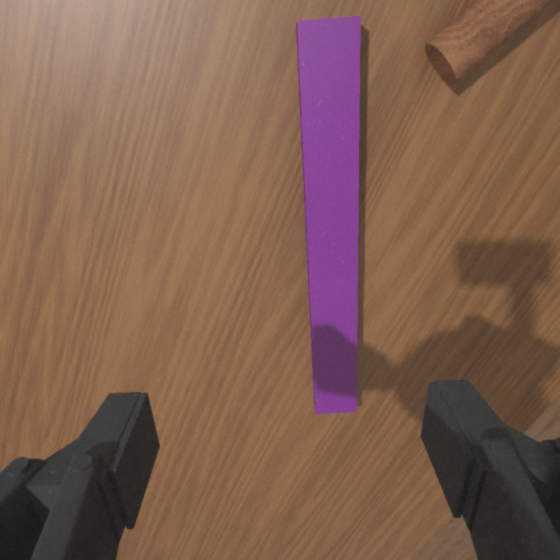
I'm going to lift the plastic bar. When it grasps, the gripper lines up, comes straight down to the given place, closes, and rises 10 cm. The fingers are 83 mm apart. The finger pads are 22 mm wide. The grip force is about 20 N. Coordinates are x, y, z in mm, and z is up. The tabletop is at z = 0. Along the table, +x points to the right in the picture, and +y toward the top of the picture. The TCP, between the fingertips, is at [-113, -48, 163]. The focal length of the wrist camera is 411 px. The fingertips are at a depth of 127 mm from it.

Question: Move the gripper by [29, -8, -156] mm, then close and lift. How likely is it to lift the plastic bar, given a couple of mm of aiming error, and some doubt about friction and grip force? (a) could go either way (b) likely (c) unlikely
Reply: b

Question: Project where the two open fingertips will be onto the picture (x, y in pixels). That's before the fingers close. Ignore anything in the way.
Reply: [263, 252] and [389, 247]

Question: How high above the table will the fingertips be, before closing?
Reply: 7 mm

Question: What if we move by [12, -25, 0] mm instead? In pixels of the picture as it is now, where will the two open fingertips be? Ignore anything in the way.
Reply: [200, 475] and [448, 466]

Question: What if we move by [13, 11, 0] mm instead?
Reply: [195, 392] and [474, 382]
